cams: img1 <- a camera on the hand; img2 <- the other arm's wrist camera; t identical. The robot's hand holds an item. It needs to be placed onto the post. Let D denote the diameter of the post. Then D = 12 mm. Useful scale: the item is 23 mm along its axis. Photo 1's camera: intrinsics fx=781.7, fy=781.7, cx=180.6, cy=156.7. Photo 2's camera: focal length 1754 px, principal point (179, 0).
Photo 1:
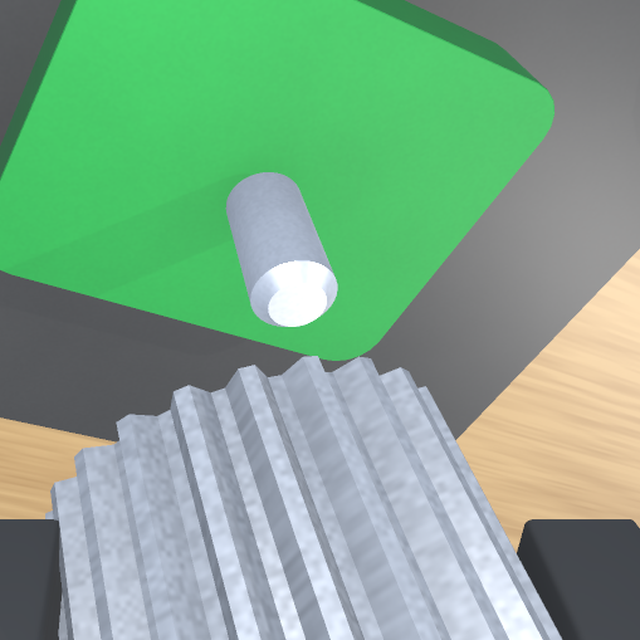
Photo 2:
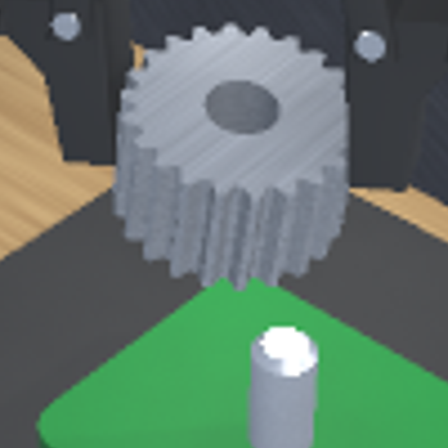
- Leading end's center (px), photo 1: (246, 477)
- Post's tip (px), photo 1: (297, 305)
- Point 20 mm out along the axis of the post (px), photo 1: (339, 431)
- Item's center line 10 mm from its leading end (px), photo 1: (279, 581)
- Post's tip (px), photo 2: (285, 343)
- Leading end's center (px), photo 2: (227, 199)
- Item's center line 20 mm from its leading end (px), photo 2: (240, 118)
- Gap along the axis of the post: 26.9 mm
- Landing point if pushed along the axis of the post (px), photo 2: (224, 317)
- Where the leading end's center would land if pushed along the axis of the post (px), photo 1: (208, 292)

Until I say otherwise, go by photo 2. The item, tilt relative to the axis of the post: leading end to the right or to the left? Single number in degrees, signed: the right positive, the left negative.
-5

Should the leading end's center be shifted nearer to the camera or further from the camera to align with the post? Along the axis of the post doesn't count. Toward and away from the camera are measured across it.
Nearer

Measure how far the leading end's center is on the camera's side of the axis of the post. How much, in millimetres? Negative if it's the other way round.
-6.0

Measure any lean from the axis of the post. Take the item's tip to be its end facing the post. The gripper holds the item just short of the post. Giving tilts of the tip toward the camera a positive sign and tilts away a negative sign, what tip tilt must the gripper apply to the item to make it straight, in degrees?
+10°

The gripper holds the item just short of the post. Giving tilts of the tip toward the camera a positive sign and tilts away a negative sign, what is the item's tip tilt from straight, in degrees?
-10°

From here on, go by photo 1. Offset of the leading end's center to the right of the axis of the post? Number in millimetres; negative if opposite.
-10.8

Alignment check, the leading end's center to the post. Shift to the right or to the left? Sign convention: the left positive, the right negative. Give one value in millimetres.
-10.8

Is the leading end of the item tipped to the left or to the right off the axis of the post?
Left
